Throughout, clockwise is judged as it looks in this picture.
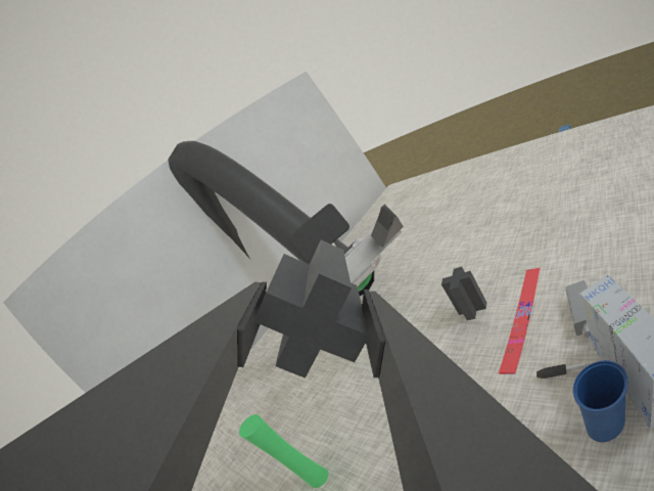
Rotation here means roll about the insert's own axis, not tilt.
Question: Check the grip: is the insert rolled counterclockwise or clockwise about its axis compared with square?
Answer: clockwise
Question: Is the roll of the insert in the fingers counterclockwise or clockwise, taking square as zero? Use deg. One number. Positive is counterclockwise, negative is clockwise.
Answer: -20
